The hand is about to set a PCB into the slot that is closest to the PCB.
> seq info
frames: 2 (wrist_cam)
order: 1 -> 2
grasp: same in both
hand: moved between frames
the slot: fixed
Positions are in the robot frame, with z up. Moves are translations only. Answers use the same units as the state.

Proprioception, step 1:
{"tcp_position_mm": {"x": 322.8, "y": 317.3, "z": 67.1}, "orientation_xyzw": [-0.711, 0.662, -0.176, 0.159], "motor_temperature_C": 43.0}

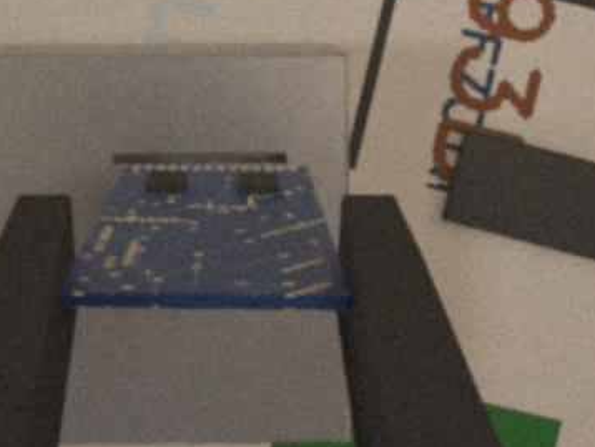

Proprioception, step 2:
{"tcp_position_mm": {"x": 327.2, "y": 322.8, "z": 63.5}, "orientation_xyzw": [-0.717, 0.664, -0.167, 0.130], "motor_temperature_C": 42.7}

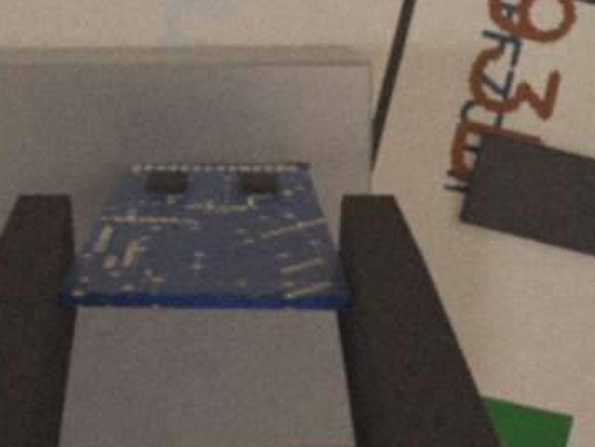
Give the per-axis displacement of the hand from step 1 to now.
{"x": 4.4, "y": 5.5, "z": -3.6}
